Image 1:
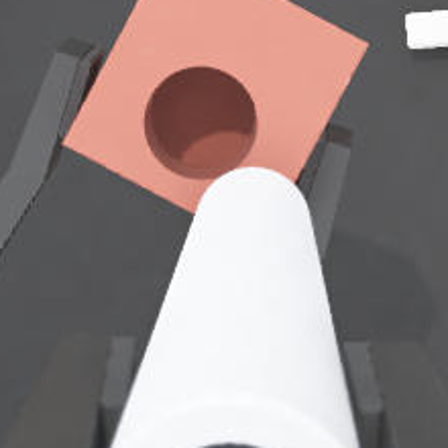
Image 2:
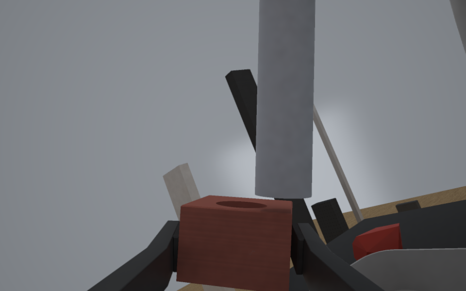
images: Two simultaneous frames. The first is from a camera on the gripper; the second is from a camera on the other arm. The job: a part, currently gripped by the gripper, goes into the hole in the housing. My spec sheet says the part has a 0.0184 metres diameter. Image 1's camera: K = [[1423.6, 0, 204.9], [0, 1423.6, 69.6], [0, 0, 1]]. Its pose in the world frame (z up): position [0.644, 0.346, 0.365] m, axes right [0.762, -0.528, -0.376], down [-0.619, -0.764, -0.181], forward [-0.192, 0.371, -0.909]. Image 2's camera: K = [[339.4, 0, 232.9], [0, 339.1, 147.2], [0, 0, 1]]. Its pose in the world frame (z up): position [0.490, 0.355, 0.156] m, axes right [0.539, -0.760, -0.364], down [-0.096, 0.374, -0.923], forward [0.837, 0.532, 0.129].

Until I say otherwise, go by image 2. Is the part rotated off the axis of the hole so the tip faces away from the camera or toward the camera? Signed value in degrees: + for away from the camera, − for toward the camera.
1
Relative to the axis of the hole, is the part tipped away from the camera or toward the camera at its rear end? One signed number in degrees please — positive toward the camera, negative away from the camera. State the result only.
1
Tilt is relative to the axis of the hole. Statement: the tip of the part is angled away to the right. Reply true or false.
true
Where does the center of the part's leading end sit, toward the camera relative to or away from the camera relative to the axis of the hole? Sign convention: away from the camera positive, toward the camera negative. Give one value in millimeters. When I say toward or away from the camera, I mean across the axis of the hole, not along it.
-11.3
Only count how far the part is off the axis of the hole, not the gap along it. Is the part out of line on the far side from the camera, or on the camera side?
On the camera side, 11.3 mm.
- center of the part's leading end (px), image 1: (252, 224)
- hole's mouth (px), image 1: (200, 123)
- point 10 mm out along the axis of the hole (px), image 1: (199, 127)
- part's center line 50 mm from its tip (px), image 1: (248, 283)
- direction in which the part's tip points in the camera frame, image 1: [0.04, -0.04, 1.00]
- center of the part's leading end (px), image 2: (282, 195)
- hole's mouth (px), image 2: (241, 204)
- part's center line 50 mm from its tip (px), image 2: (286, 43)
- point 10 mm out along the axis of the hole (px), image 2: (242, 176)
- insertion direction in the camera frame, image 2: [-0.05, 1.00, -0.04]
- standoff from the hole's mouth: 5.3 mm
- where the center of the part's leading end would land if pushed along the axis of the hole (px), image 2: (282, 211)
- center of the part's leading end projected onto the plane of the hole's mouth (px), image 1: (252, 219)
